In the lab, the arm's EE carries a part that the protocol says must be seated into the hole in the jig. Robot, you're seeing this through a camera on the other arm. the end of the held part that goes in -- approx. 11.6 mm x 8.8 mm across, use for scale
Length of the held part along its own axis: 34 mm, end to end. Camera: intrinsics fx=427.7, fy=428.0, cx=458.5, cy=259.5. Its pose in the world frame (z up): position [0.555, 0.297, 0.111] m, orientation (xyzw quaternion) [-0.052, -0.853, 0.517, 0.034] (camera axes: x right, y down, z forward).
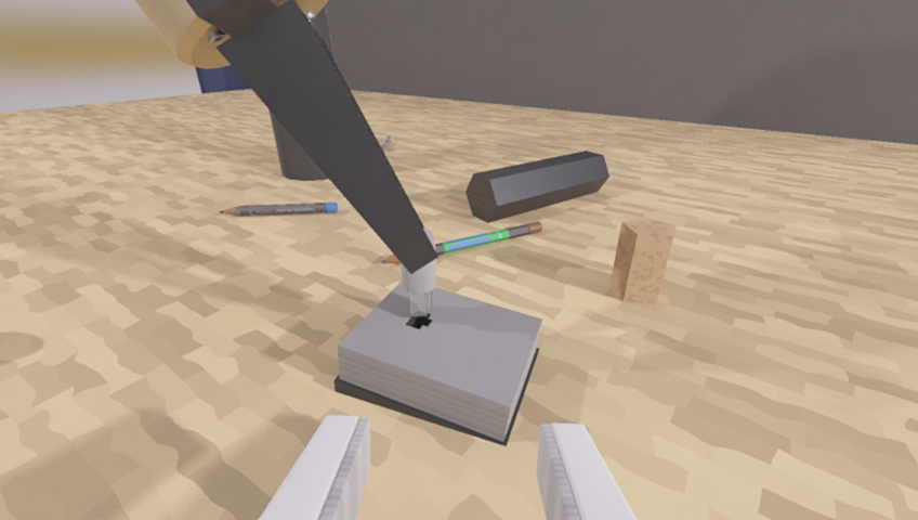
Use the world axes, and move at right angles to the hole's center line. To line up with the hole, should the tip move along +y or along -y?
+y

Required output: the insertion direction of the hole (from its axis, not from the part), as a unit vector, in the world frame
[0.08, -0.04, -1.00]

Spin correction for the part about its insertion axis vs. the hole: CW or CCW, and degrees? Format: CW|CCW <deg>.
CW 29.9

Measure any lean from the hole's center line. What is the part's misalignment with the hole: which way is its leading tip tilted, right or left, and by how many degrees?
Right, 2.7 degrees

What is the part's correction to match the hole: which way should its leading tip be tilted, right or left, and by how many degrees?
Left, 2.7 degrees

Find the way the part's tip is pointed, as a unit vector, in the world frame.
[0.03, -0.14, -0.99]

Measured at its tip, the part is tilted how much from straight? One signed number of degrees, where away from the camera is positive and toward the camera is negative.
+5.8°

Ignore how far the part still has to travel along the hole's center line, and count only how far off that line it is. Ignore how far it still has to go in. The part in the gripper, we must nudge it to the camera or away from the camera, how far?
To the camera, 4.2 mm.

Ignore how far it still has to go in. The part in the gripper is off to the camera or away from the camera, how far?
Away from the camera, 4.2 mm.
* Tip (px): [418, 307]
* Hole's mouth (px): [418, 319]
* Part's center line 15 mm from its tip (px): [418, 279]
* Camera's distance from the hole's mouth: 18.4 cm
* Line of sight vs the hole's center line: 52.4 degrees
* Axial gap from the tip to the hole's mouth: 3.3 mm
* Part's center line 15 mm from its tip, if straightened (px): [419, 277]
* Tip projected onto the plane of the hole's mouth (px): [418, 313]
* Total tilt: 6.4 degrees
